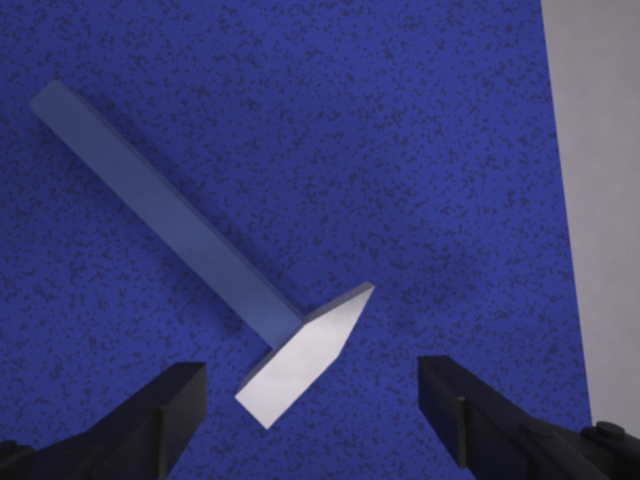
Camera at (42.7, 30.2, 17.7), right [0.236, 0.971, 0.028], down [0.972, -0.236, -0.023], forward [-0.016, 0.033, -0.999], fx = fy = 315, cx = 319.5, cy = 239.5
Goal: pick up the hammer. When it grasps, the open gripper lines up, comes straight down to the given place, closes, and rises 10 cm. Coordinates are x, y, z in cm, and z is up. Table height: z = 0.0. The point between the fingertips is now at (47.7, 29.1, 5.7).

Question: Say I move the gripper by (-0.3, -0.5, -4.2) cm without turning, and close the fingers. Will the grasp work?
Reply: Yes.
